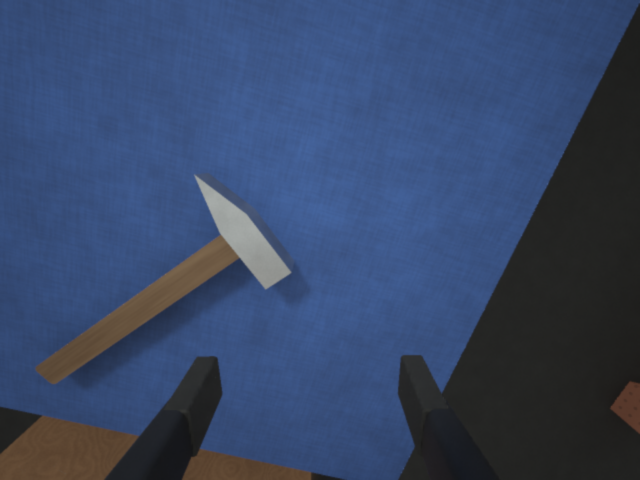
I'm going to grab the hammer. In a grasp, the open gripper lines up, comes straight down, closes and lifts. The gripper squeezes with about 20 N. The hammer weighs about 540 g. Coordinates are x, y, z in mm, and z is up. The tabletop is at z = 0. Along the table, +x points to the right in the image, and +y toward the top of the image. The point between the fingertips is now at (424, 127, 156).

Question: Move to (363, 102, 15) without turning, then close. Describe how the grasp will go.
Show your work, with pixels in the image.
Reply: Open fingertips: (211, 277) and (283, 277)
Their height above the table: 15 mm
Way in: a finger hits the hammer at (282, 273).
Answer: A finger hits the hammer on the way in.

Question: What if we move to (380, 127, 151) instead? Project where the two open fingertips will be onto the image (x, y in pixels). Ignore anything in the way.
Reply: (109, 365) and (277, 364)

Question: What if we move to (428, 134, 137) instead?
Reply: (243, 327) and (396, 326)

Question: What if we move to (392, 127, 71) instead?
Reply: (218, 278) and (315, 277)

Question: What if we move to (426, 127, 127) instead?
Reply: (247, 328) and (386, 327)

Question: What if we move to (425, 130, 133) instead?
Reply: (241, 328) and (388, 327)

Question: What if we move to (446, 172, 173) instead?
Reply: (264, 277) and (516, 275)

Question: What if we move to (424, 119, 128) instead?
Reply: (244, 344) and (380, 343)
